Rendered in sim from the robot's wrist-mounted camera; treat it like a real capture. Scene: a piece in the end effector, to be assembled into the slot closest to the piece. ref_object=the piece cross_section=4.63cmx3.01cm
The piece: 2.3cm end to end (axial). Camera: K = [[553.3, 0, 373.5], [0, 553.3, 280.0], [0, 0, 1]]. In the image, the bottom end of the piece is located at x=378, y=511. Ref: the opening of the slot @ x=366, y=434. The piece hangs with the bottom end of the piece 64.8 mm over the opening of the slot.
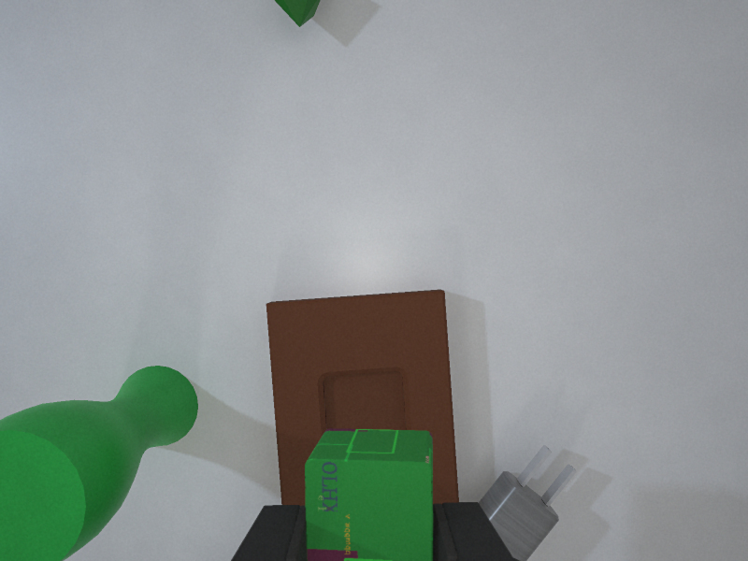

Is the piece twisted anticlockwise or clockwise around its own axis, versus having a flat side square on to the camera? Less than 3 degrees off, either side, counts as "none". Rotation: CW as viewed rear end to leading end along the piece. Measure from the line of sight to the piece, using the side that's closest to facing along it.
anticlockwise

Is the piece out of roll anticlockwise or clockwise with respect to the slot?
clockwise

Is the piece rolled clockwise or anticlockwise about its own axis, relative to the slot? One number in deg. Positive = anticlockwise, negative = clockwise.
-3.5

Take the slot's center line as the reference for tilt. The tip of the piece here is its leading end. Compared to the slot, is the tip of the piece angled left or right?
Right.

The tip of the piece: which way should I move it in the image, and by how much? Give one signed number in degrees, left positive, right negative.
6.8°

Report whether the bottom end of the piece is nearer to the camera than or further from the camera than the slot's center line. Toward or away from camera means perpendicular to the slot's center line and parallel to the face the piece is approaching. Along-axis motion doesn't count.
further
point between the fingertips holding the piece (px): x=371, y=537
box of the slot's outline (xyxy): [322, 371, 410, 497]
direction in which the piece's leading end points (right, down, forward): [0.11, -0.05, 0.99]
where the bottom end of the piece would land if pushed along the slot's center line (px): x=375, y=438
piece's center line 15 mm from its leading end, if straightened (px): x=379, y=538
